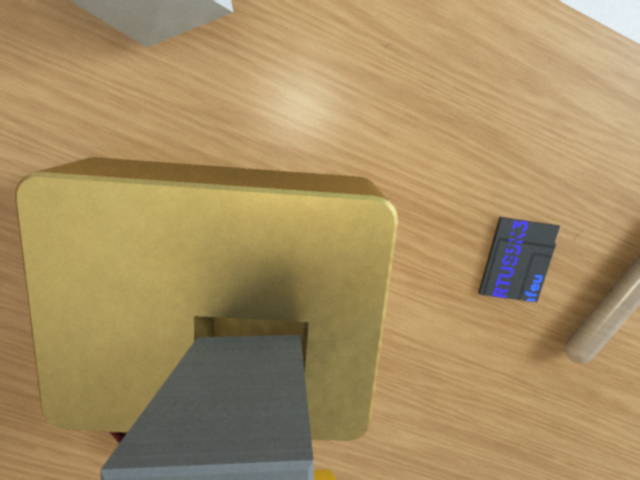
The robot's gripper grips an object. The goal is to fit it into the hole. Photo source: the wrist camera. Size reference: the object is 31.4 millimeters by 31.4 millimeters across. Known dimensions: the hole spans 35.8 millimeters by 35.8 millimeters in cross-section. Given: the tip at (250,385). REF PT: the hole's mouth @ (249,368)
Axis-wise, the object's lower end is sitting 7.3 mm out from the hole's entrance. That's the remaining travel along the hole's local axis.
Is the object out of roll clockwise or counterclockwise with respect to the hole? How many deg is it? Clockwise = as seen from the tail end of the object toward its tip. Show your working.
Across its tip, its midline runs from (201,386) to (297,383)
Matched to the hole, that would run from (201,383) to (297,386)
So it's rolled about 4° counterclockwise
So: Counterclockwise, 4°

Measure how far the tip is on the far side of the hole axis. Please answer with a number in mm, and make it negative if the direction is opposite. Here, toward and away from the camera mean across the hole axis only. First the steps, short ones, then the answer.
Tip at (250,385), hole at (249,368)
Gap along the axis ≈ 7.3 mm
Pushed straight in, it lands at (252,371)
Its miss has a component of 2.5 px away from the camera
Scale that way ≈ 2.67 px/mm
Offset = 2.5 / 2.67 = 0.9 mm
So: +0.9

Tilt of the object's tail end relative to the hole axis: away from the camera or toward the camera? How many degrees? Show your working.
Tip at (250,385)
30 mm back along its center line: (239,432)
If it were straight, that would be at (236,458)
The difference has a component of 24.4 px toward the camera
At about 3.35 px/mm, that's 24.4 / 3.35 = 7.3 mm
Its tail end leans asin(7.3 / 30) = 14° that way, so its tip points away from the camera
So: Toward, 14°
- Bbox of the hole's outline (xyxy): [194, 315, 308, 417]
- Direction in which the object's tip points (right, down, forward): [-0.07, -0.06, 1.00]
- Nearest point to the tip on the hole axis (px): (247,382)
